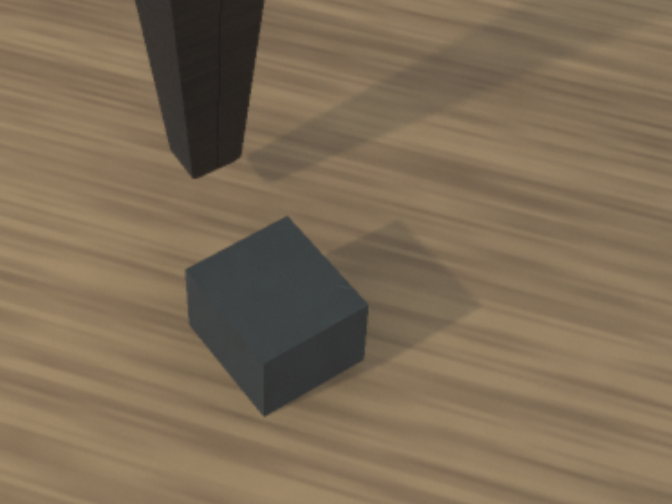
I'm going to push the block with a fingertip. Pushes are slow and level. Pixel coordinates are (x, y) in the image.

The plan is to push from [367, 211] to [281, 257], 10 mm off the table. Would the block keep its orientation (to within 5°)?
No.

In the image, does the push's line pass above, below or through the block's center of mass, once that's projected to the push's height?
Above it
